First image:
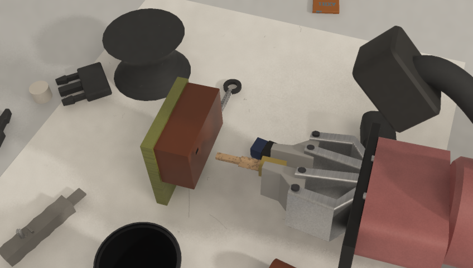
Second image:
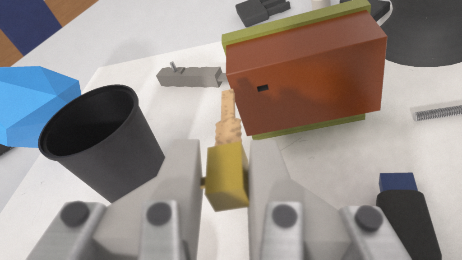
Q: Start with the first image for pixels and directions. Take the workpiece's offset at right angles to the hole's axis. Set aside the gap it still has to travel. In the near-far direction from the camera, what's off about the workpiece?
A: It's too near the camera.
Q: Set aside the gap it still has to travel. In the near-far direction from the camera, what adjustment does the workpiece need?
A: Move it farther from the camera.
